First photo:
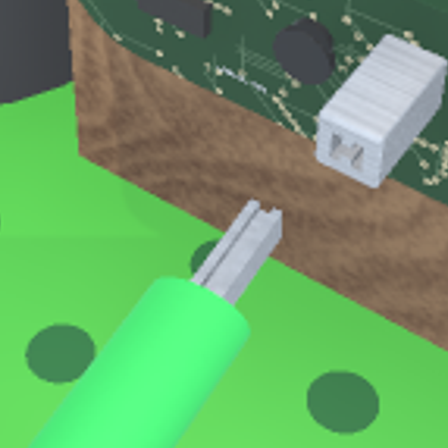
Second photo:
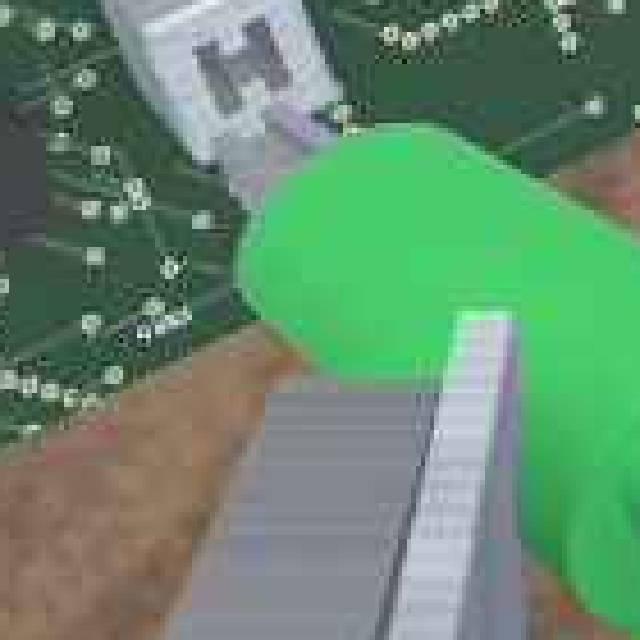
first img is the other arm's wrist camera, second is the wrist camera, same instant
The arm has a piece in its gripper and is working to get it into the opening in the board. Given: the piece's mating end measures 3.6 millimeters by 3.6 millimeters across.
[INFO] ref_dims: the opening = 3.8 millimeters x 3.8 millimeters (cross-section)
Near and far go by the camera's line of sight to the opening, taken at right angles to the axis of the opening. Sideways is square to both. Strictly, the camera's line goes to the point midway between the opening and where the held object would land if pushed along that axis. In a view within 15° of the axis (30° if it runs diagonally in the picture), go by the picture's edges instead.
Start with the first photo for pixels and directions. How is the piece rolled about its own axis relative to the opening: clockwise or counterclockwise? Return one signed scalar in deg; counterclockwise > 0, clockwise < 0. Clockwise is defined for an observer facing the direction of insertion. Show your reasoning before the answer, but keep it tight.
Across its tip, its midline runs from (251, 210) to (282, 223)
Matched to the opening, that would run from (251, 210) to (282, 224)
So it's rolled about 2° counterclockwise
Answer: 2
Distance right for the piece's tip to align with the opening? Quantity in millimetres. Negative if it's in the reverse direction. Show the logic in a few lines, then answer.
Tip at (266, 217), opening at (346, 152)
Gap along the axis ≈ 12.1 mm
Pushed straight in, it lands at (328, 143)
Its miss has a component of 19.5 px left
Scale that way ≈ 9.75 px/mm
Offset = 19.5 / 9.75 = 2.0 mm
Answer: 2.0
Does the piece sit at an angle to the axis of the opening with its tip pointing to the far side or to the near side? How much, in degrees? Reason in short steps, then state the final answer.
Tip at (266, 217)
20 mm back along its center line: (164, 359)
If it were straight, that would be at (150, 356)
The difference has a component of 6.1 px to the near side
At about 5.1 px/mm, that's 6.1 / 5.1 = 1.2 mm
Its rear end leans asin(1.2 / 20) = 3° that way, so its tip points to the far side
Answer: Far side, 3°
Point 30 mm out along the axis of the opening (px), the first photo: (183, 352)
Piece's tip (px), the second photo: (261, 154)
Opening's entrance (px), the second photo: (243, 67)
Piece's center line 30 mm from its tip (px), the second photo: (519, 337)
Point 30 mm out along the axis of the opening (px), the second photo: (424, 257)
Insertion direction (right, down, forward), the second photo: [-0.39, -0.18, 0.90]
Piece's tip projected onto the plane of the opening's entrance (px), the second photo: (201, 85)
